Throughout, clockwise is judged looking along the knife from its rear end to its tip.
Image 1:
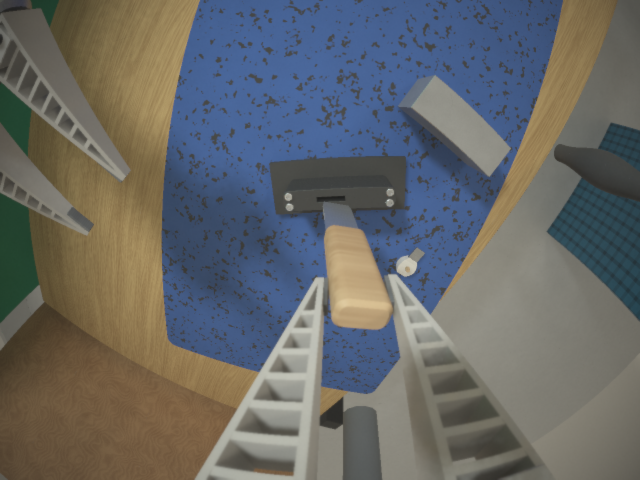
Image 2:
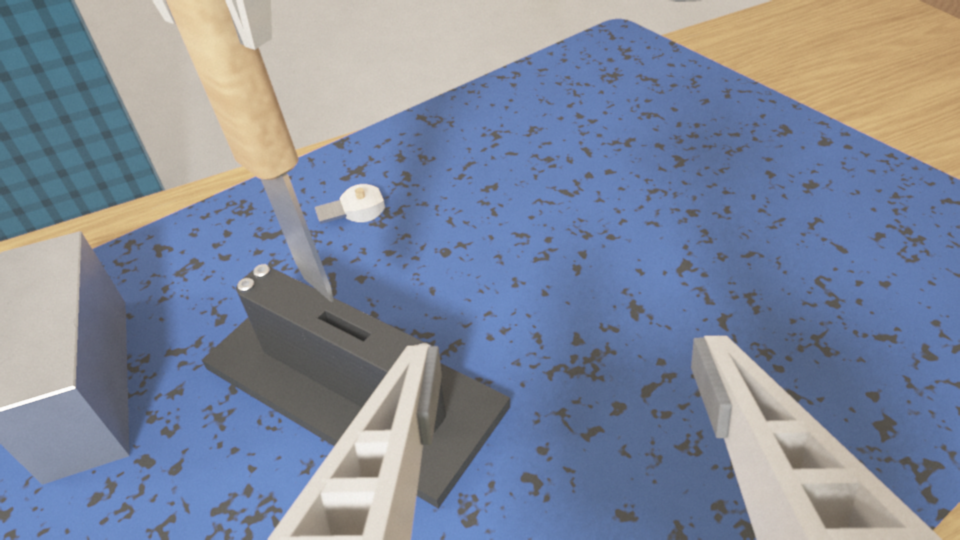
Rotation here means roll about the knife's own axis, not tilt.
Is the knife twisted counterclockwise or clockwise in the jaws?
clockwise
